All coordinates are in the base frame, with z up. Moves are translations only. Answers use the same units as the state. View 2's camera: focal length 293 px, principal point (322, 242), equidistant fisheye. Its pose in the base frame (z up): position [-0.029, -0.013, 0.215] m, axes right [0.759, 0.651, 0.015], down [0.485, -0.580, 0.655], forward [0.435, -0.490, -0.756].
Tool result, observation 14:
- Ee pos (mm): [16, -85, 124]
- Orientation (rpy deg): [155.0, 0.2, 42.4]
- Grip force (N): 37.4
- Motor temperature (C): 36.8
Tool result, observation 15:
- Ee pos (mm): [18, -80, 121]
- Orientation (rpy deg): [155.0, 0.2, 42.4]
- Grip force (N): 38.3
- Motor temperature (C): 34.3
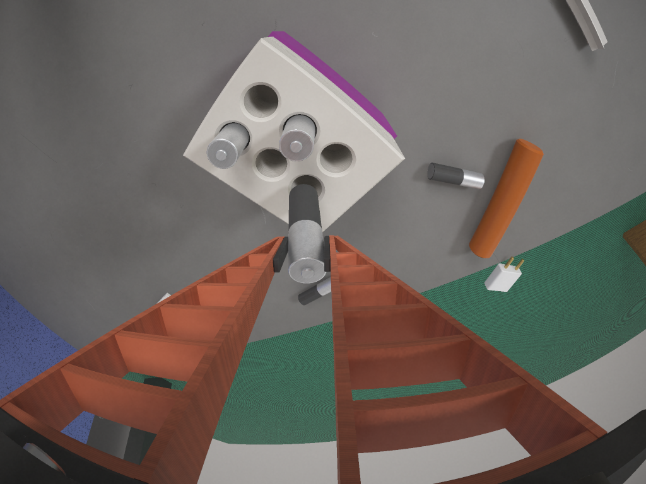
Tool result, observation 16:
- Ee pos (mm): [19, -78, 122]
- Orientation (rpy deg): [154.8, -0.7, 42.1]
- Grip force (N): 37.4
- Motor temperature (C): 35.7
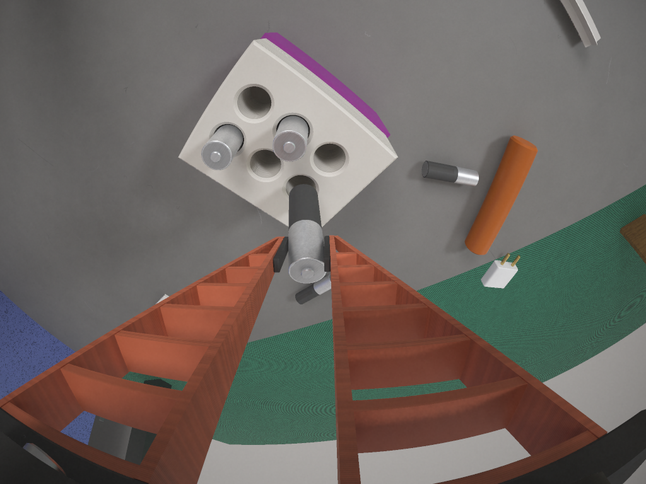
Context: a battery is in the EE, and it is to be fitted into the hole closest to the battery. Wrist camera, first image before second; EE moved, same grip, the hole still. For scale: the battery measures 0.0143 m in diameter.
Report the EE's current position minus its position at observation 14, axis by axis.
[3, 7, -2]
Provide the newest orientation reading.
[154.8, -0.7, 42.1]
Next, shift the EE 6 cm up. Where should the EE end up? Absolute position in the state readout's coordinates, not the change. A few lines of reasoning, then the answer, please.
Now at [19, -78, 122]
Move by [0, 0, 60]
x: 19 + 0 = 19
y: -78 + 0 = -78
z: 122 + 60 = 182
Answer: [19, -78, 182]
